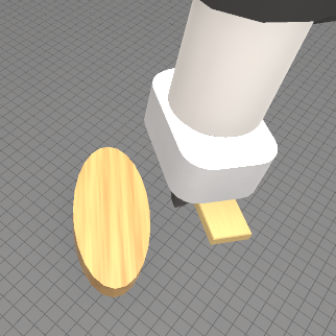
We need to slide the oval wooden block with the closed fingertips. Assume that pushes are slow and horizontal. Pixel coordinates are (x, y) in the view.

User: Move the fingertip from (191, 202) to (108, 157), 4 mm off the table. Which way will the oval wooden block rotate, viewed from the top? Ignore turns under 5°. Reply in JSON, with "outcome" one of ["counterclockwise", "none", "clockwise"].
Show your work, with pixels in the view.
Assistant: In the view, it goes mostly left.
The center of mass is at (110, 214).
The push's line passes above the center of mass.
Pushing left, above the center of mass, turns it counterclockwise.
Answer: {"outcome": "counterclockwise"}
